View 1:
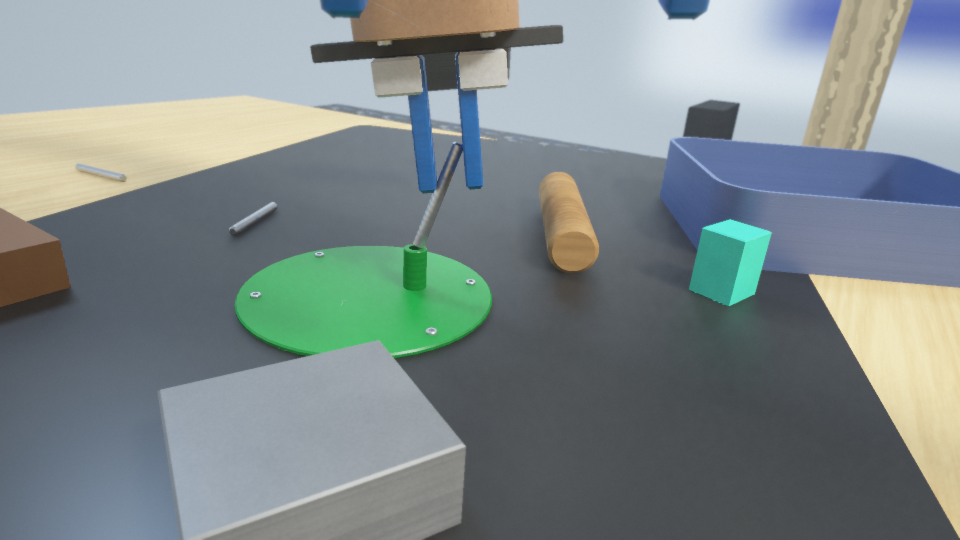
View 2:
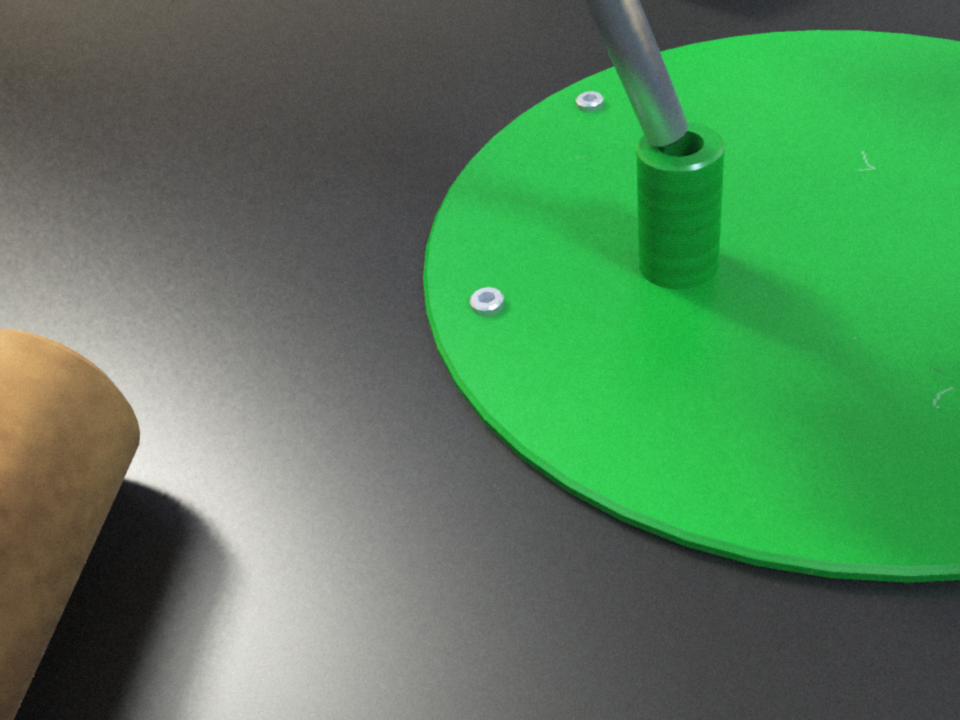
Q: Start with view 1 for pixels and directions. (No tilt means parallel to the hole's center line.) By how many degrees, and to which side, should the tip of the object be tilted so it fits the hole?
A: 19° to the right

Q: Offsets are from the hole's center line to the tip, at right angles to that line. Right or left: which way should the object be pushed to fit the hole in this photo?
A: It should be pushed to the left.
